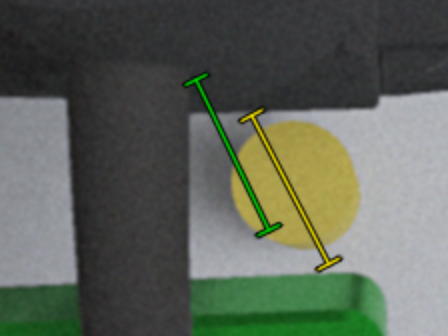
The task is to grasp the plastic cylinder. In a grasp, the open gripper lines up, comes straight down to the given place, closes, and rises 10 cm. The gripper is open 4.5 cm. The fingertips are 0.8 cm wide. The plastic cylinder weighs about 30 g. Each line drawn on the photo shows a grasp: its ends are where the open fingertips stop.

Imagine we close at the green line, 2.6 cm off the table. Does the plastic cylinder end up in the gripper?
No
